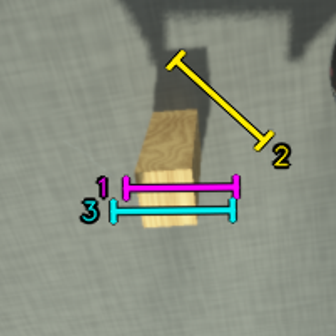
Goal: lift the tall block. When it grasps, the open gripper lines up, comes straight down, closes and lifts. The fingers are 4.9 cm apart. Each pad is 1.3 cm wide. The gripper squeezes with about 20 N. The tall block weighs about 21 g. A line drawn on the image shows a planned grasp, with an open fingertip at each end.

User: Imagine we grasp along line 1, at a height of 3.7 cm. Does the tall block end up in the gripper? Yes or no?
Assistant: Yes
